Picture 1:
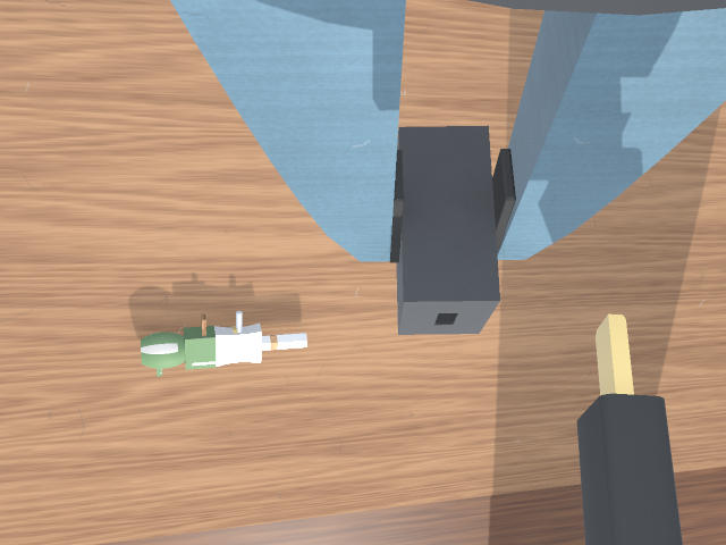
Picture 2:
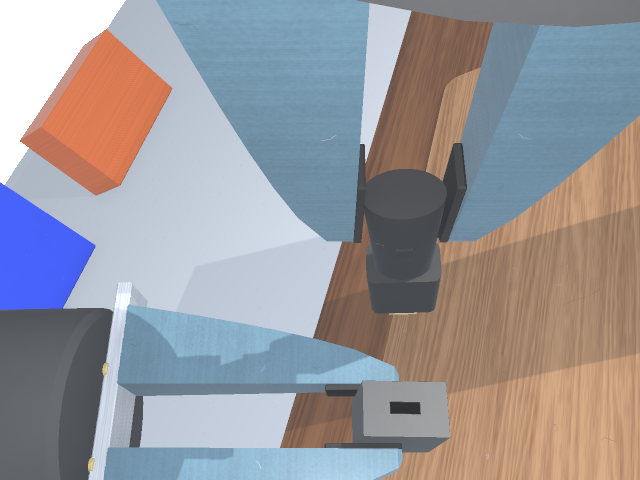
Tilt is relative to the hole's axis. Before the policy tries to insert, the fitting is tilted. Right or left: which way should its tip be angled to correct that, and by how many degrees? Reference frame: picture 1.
Left, 2 degrees
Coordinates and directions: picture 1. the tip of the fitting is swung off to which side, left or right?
right
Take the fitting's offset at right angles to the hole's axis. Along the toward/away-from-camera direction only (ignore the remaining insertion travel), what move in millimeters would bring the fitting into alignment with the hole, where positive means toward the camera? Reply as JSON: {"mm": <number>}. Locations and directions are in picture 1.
{"mm": 8.1}
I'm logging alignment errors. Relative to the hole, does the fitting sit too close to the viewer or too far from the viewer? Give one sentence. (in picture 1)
It sits too far from the viewer.
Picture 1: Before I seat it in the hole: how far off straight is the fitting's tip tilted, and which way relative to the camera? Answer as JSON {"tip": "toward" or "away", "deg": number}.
{"tip": "away", "deg": 10}
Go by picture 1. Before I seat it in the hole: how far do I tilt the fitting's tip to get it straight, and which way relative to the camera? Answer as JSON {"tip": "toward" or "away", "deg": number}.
{"tip": "toward", "deg": 10}
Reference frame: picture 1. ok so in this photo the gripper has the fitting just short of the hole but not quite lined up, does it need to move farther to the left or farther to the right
farther to the left
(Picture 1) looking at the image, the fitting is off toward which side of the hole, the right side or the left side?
the right side
